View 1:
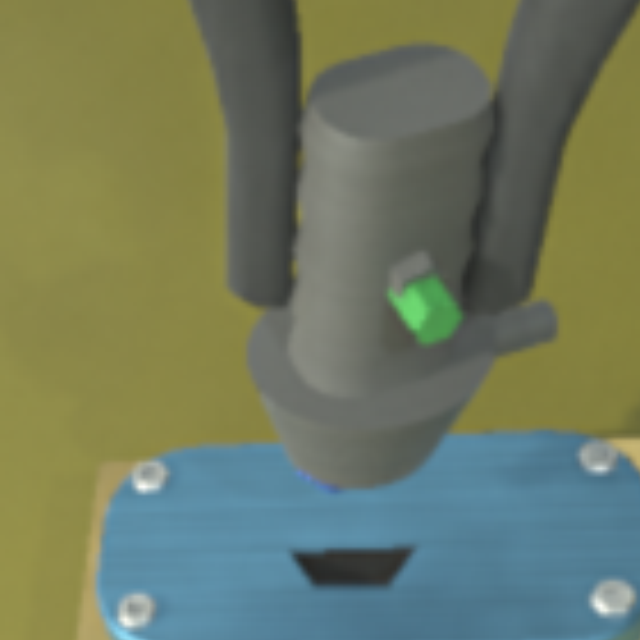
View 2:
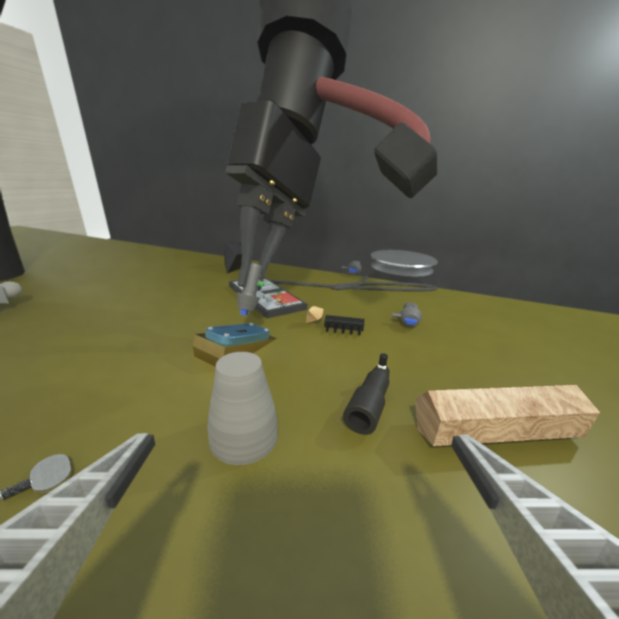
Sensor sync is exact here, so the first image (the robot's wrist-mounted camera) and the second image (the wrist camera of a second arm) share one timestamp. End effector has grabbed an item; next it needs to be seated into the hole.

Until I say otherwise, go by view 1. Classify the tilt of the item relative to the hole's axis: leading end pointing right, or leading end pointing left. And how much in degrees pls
7° left
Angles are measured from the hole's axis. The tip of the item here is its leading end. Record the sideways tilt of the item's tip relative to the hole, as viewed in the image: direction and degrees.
Left, 7°
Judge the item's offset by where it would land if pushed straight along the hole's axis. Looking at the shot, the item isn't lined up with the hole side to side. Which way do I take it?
Left
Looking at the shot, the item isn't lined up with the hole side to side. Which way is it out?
Right
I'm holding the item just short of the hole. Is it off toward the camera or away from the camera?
It's off away from the camera.
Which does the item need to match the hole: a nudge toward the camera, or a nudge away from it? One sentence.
It needs a nudge toward the camera.
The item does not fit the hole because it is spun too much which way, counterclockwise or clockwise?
counterclockwise
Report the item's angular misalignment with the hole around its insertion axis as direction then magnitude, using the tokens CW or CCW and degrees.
CCW 25
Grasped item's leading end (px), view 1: (357, 471)
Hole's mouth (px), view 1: (351, 567)
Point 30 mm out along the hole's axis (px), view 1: (335, 380)
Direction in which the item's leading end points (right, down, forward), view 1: [0.05, 0.57, 0.82]
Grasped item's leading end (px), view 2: (244, 314)
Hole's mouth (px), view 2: (242, 331)
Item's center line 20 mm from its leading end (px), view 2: (249, 292)
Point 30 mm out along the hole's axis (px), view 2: (247, 297)
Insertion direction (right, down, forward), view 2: [-0.20, 0.96, 0.19]
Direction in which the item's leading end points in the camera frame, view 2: [-0.24, 0.97, 0.07]
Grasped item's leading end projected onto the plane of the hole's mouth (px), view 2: (241, 330)
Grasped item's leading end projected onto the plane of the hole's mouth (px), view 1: (363, 555)
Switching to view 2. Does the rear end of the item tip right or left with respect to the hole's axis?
Right
